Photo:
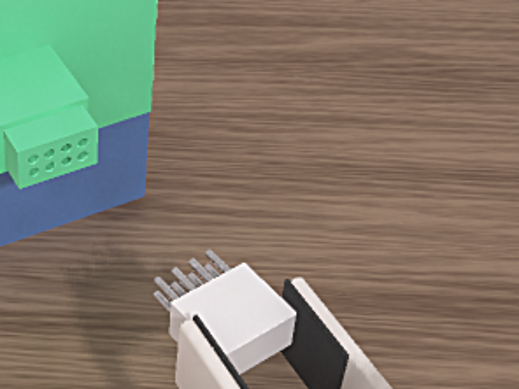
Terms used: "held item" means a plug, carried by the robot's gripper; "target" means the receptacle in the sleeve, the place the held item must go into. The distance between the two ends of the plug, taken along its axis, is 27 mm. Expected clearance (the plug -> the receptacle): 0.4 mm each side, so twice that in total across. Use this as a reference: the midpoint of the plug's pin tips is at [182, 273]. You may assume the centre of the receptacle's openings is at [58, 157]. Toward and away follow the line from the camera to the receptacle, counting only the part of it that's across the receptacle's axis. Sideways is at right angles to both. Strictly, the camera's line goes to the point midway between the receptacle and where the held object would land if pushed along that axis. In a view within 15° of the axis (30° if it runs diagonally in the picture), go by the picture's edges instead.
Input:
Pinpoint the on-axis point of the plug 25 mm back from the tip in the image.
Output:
[251, 343]
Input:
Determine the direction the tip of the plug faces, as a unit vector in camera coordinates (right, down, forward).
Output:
[-0.53, -0.53, 0.67]
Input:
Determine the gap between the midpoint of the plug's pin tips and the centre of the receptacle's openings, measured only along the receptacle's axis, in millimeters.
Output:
59.4 mm
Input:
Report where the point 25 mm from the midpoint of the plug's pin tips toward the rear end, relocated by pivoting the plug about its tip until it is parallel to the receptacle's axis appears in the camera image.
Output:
[238, 352]
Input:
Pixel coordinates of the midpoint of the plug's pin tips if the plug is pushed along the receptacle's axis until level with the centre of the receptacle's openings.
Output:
[74, 121]
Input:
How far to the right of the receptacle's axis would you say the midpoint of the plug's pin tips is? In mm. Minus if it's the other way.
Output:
9.5
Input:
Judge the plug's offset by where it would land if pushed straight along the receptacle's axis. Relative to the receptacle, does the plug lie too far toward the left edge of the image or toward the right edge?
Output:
It lies too far toward the right edge.
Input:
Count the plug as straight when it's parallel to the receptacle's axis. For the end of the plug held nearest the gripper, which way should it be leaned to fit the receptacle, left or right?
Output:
left
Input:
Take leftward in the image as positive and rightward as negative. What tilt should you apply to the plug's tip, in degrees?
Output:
-8°
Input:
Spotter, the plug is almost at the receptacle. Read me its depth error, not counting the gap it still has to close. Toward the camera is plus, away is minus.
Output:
+8.8 mm
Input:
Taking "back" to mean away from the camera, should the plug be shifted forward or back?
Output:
back
